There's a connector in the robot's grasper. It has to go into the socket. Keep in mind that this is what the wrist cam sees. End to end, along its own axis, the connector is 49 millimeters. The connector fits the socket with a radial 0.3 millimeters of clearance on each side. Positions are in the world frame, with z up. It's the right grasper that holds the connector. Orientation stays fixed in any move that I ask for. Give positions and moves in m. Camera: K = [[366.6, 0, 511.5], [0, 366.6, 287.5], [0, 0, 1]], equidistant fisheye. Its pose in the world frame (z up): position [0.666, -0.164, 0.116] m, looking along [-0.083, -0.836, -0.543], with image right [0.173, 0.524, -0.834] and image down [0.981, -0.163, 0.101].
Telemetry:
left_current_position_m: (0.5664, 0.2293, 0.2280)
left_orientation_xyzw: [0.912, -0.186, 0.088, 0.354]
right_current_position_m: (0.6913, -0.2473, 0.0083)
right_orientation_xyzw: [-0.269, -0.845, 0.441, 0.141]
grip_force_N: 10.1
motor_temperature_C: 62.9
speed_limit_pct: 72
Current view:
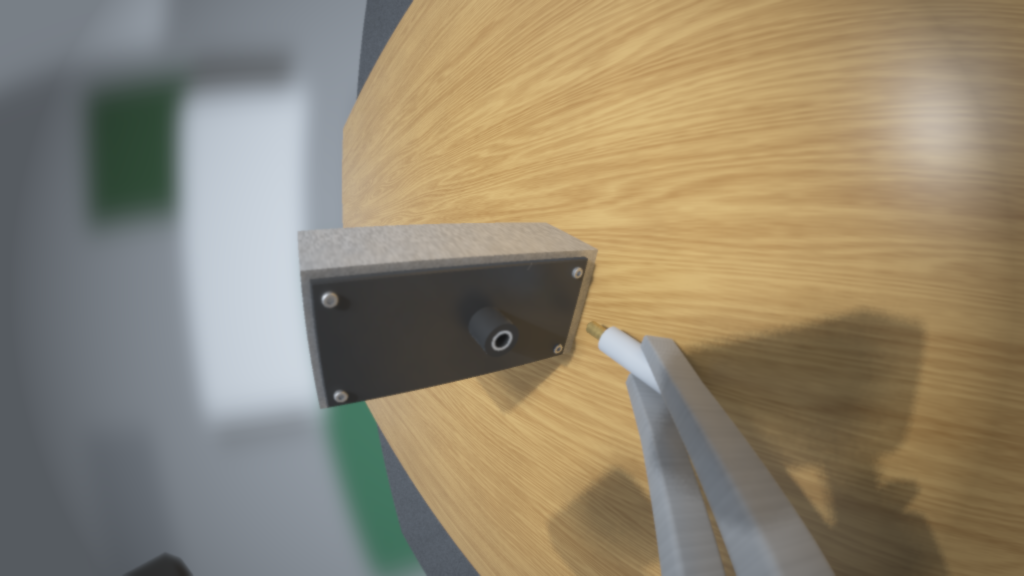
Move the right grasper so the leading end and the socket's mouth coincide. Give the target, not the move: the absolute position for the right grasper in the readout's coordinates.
(0.6895, -0.2463, 0.0507)
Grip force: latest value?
10.1 N
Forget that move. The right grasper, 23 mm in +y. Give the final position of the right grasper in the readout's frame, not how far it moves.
(0.6913, -0.2243, 0.0083)
